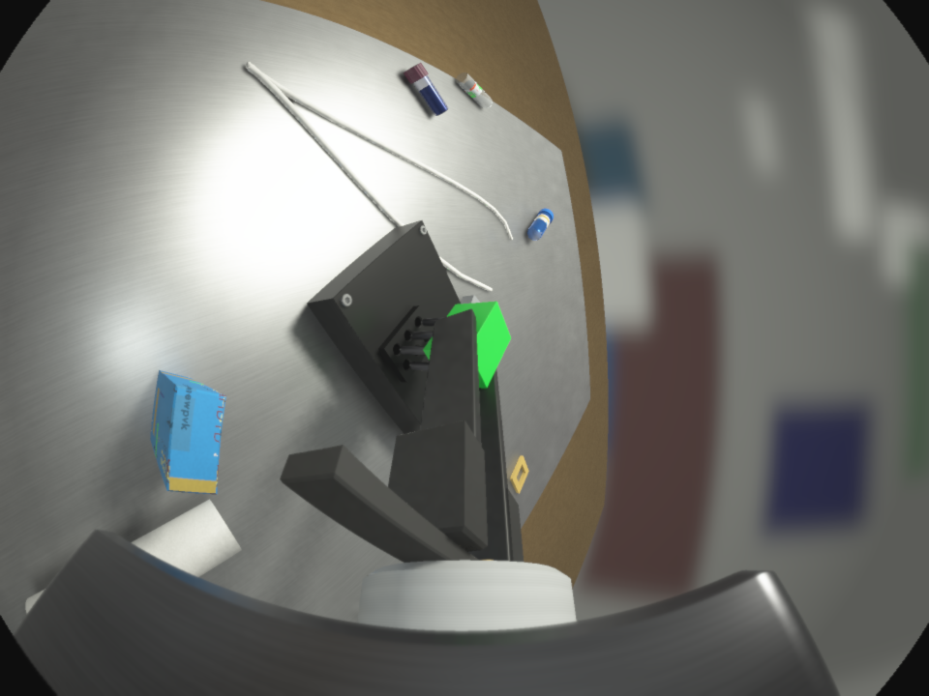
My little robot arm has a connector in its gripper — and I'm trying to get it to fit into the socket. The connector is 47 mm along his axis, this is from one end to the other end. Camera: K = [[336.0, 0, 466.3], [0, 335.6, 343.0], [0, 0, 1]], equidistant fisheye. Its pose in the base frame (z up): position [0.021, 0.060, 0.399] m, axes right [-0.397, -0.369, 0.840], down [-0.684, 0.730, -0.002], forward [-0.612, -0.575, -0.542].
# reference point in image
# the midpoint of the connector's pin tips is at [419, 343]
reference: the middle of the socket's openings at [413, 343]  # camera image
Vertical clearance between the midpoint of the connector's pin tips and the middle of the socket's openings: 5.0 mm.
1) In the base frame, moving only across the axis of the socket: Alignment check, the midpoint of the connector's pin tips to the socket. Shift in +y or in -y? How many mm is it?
-y, 0.4 mm
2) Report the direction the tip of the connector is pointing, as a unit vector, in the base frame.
[0.00, 0.00, -1.00]
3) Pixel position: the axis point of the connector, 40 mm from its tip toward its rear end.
[479, 343]
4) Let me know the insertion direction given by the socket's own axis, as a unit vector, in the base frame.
[0.00, 0.00, -1.00]
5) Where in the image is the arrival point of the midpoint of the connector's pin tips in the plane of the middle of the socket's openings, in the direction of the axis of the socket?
[412, 343]
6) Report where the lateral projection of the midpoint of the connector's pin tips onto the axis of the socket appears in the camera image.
[419, 343]
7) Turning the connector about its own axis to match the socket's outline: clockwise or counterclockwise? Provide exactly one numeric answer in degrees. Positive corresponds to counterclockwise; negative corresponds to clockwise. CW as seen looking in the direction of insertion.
0
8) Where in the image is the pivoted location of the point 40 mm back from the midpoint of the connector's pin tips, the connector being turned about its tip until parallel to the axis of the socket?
[479, 343]
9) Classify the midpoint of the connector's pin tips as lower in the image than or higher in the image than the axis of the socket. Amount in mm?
Lower, 0.3 mm
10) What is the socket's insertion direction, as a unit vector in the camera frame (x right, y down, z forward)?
[-0.84, 0.00, 0.54]
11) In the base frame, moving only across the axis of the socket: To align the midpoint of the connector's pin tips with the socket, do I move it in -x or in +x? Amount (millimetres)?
0.0 mm
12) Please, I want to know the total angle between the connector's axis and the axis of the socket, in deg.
0°
